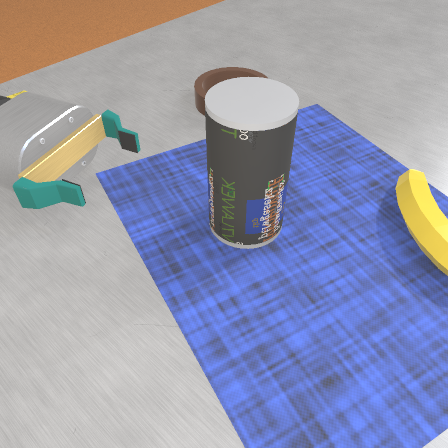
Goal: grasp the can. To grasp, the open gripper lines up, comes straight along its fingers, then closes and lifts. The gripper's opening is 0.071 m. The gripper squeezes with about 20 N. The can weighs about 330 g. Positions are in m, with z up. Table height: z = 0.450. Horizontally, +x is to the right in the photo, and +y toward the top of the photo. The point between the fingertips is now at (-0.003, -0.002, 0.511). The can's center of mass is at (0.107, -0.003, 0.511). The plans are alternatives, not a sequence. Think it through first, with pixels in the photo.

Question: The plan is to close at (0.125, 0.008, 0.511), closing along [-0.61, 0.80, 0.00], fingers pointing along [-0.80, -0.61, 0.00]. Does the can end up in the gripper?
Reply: Open fingertips: (242, 139) and (300, 181)
Their height above the table: 0.061 m
Way in: clear.
The fingers overlap it by 0.012 m from their tips.
They meet a corner or a slope.
That's too steep for friction to hold.
Answer: No

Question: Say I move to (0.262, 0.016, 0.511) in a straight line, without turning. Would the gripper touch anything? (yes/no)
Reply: Path of the gripper's tip: (111, 167) to (431, 153)
Height above the table: 0.061 m to 0.061 m
After 0.105 m, a finger hits the can at (221, 178).
Answer: yes
